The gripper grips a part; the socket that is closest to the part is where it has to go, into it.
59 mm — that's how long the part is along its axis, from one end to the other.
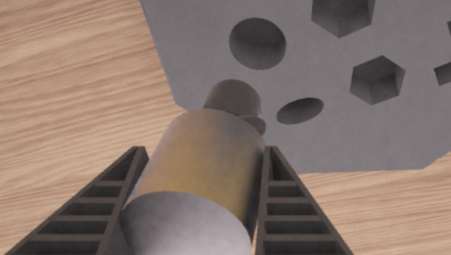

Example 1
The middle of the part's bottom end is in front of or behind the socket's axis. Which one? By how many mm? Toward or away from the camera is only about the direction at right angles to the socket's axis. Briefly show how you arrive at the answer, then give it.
Tip at [235, 102], socket at [257, 45]
Gap along the axis ≈ 24.1 mm
Pushed straight in, it lands at [243, 61]
Its miss has a component of 19.0 px away from the viewer
Scale that way ≈ 2.48 px/mm
Offset = 19.0 / 2.48 = 7.7 mm
Answer: Behind, 7.7 mm

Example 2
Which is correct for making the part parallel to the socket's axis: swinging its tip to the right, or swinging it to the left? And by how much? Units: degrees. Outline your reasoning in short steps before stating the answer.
Tip at [235, 102]
50 mm back along its center line: [195, 211]
If it were straight, that would be at [212, 226]
The difference has a component of 18.0 px to the left
At about 4.14 px/mm, that's 18.0 / 4.14 = 4.3 mm
Its tail end leans asin(4.3 / 50) = 5° that way, so its tip points to the right
Answer: Left, 5 degrees

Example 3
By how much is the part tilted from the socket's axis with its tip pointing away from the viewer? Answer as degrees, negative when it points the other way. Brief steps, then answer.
Tip at [235, 102]
50 mm back along its center line: [195, 211]
If it were straight, that would be at [212, 226]
The difference has a component of 10.8 px toward the viewer
At about 2.44 px/mm, that's 10.8 / 2.44 = 4.4 mm
Its tail end leans asin(4.4 / 50) = 5° that way, so its tip points away from the viewer
Answer: 5
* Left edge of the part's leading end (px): [210, 96]
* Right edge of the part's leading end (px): [260, 109]
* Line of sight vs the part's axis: 34 degrees
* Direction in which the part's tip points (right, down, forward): [0.08, -0.67, 0.74]
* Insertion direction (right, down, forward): [0.02, -0.75, 0.66]
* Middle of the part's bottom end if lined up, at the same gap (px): [251, 86]
